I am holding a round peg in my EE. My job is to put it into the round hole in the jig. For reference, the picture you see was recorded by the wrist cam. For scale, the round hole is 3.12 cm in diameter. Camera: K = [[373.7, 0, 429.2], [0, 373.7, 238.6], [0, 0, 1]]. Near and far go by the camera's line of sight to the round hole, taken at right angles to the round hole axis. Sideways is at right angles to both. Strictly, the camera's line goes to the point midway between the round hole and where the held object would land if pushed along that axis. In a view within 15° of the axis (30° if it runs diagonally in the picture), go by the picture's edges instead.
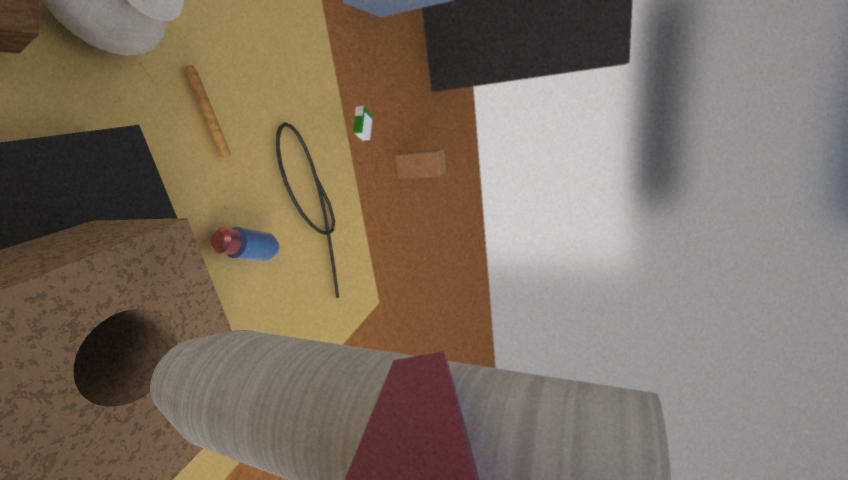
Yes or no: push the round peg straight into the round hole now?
No. Swing the round peg's back end 2 deg up in the image and 5 deg away from the camera, pivoting on its leading end. Shift the round peg 3 mm up in the image and 1 mm away from the camera. Then slide it straight in.
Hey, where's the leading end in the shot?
(189, 375)
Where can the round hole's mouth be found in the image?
(131, 355)
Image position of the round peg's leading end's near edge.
(154, 369)
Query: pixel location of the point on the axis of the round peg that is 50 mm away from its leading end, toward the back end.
(318, 408)
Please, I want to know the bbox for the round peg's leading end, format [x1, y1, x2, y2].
[150, 338, 222, 413]
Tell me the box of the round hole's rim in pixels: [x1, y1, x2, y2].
[73, 308, 176, 406]
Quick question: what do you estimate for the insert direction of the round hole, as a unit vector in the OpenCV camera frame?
[-0.94, 0.00, 0.34]
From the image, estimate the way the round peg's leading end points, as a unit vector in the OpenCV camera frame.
[-0.90, 0.00, 0.43]
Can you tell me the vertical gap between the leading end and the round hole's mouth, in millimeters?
30 mm
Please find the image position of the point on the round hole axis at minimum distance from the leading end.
(196, 366)
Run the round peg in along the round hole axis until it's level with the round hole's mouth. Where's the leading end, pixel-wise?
(123, 364)
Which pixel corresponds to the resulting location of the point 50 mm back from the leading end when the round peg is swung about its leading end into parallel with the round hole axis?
(330, 399)
